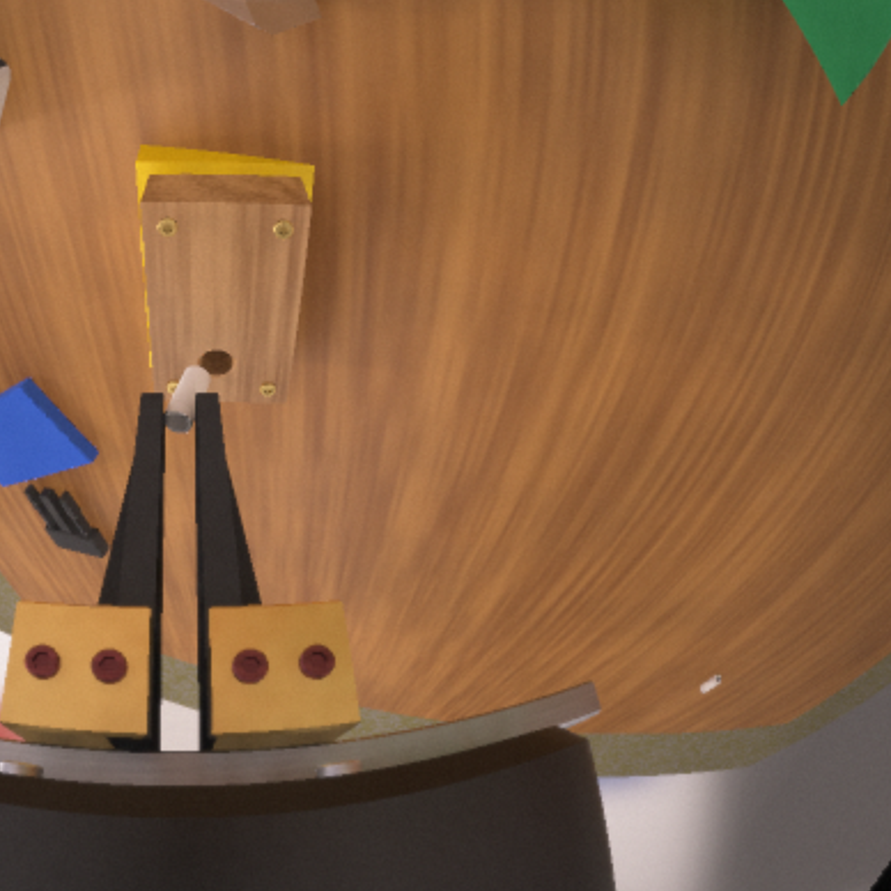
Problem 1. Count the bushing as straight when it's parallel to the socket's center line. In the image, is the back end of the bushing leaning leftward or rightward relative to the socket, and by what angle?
Leftward, 13.6°

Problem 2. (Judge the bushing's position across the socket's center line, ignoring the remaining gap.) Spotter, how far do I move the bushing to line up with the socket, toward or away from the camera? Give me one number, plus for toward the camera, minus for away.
-5.5 mm

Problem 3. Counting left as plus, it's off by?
4.5 mm

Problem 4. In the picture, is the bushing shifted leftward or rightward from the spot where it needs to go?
It's shifted leftward.
